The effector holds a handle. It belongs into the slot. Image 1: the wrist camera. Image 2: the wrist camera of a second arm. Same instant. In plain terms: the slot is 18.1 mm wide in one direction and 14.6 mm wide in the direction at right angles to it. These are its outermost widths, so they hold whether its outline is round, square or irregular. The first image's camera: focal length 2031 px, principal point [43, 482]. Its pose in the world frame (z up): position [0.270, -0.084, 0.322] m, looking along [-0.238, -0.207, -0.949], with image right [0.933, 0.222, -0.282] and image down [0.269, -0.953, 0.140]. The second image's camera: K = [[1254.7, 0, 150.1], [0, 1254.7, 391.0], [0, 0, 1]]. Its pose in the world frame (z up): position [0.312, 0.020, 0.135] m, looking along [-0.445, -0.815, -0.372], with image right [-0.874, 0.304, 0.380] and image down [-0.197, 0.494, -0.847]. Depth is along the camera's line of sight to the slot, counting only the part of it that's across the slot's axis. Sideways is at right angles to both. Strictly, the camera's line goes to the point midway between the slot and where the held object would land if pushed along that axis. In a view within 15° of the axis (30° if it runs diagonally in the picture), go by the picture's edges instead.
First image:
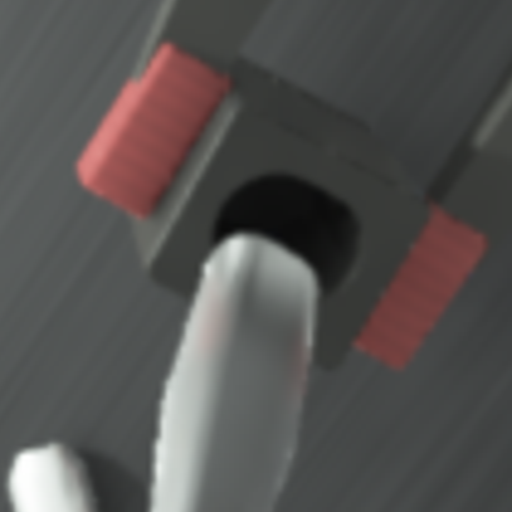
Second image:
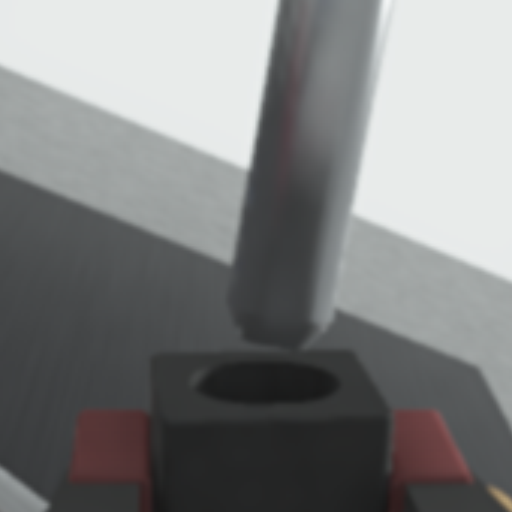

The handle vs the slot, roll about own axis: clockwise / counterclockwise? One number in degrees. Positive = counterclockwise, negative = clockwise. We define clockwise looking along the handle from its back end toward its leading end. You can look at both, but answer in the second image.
-3
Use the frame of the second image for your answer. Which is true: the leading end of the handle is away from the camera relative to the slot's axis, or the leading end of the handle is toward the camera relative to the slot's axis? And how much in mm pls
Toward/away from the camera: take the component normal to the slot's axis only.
4 mm away
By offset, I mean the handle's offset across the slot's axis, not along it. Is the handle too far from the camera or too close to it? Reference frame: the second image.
Too far from the camera, by 4 mm.
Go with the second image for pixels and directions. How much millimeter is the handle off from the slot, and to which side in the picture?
1 mm to the right
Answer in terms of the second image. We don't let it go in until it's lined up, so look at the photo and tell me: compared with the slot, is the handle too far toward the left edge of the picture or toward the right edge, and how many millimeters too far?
Toward the right edge, 1 mm
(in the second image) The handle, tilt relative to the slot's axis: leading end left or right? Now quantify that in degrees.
8° left
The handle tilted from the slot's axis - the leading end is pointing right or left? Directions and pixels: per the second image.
Left
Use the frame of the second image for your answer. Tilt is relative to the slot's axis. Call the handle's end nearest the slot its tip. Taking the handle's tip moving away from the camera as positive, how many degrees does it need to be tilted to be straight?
8°
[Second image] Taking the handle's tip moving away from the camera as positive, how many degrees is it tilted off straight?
-8°
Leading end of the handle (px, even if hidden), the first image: [264, 274]
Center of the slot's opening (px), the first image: [288, 241]
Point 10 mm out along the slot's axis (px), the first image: [300, 265]
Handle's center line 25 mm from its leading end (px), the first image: [247, 347]
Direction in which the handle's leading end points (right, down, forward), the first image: [0.17, -0.39, 0.90]
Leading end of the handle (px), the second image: [272, 342]
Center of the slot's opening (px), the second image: [265, 381]
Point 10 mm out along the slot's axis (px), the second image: [267, 302]
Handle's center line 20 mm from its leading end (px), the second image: [302, 180]
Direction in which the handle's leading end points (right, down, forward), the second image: [-0.15, 0.96, 0.25]
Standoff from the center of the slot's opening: 4 mm
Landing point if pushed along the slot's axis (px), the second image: [271, 370]
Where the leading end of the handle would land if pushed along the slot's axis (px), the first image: [260, 266]
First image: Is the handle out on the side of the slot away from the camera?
Yes
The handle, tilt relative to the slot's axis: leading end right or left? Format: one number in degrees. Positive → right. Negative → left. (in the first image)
+11
